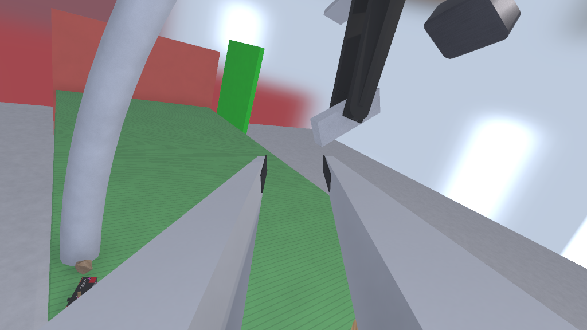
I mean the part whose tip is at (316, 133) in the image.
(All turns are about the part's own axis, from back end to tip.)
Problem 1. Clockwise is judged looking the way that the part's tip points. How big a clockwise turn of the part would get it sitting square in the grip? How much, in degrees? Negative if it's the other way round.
26
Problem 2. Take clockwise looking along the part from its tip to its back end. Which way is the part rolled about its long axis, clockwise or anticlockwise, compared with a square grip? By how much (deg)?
Clockwise, 26 deg
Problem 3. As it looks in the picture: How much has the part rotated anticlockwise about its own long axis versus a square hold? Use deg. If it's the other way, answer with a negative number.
-26
